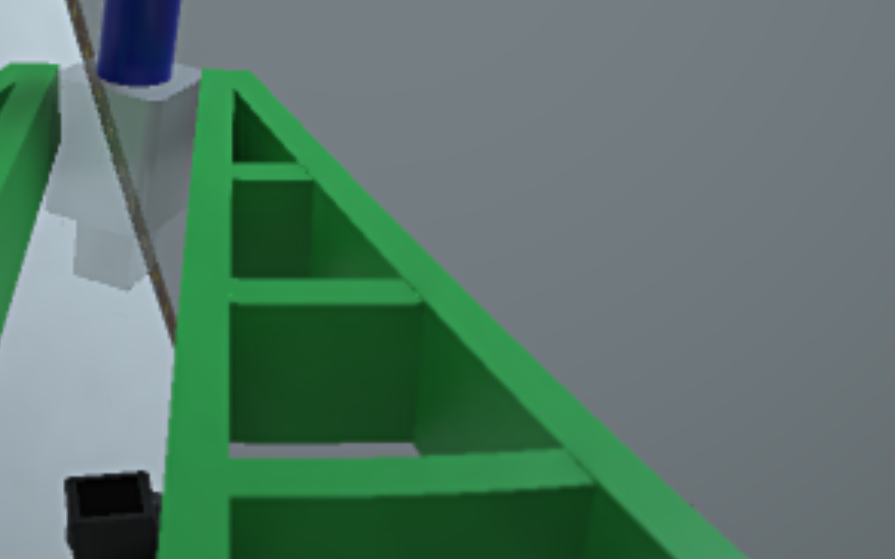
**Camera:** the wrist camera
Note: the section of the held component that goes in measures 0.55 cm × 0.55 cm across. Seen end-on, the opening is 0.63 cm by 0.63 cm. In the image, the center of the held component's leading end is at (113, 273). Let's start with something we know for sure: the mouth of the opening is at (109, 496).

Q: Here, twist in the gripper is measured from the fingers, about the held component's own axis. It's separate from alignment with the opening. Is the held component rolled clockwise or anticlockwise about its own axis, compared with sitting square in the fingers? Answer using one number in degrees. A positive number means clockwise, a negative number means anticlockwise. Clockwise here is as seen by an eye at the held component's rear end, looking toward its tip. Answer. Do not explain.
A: 21
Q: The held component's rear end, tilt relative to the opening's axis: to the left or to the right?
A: Right
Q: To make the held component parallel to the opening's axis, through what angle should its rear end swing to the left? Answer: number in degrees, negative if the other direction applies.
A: 9
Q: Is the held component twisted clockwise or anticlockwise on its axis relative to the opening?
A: Clockwise
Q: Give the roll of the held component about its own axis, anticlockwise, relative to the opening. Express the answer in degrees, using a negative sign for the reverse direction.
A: -30
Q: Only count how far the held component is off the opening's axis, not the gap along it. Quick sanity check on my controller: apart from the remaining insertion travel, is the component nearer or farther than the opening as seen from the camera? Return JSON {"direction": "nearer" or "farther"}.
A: {"direction": "farther"}
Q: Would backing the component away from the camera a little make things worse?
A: Yes
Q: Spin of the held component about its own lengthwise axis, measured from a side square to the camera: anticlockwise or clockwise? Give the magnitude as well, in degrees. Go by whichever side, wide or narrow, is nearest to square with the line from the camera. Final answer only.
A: Clockwise, 24°
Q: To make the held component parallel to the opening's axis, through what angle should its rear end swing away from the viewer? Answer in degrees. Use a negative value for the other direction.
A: -1
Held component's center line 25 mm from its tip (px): (141, 11)
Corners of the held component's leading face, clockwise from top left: (72, 275), (99, 255), (152, 271), (127, 292)
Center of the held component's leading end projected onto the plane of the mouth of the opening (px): (133, 489)
